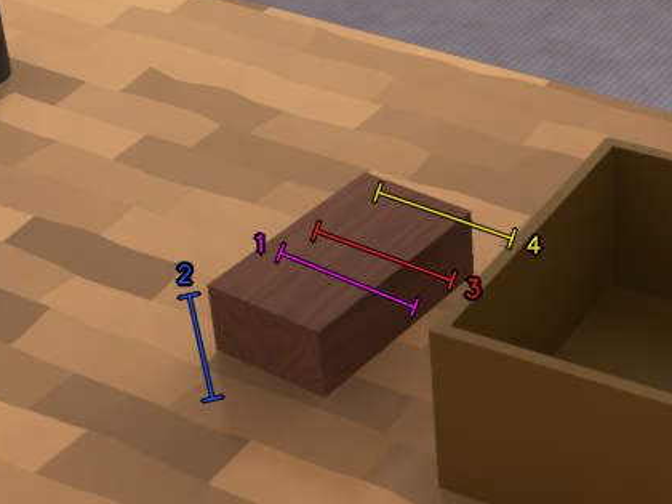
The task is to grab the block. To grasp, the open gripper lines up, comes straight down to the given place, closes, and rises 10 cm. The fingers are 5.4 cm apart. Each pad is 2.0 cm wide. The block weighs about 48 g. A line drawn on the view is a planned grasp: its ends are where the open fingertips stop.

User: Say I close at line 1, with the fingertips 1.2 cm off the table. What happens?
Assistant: It's held firmly, and lifts cleanly.
